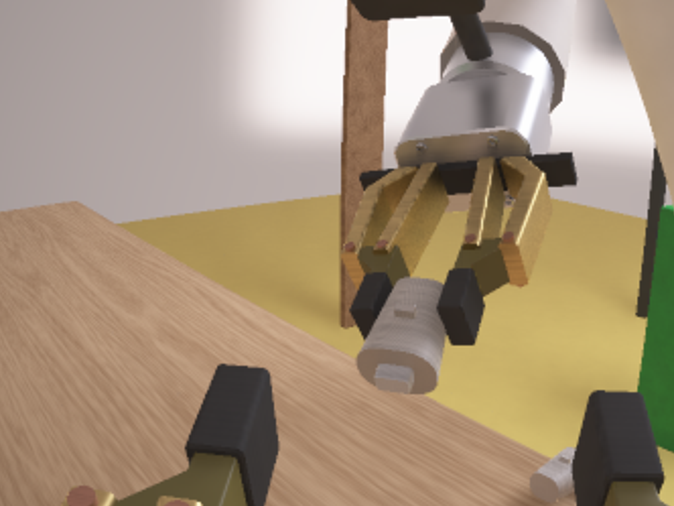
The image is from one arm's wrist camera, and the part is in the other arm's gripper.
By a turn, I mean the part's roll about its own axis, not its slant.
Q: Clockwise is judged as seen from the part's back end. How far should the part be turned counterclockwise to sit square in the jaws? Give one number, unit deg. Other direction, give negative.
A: -12
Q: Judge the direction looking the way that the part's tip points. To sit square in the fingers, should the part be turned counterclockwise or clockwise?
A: Clockwise
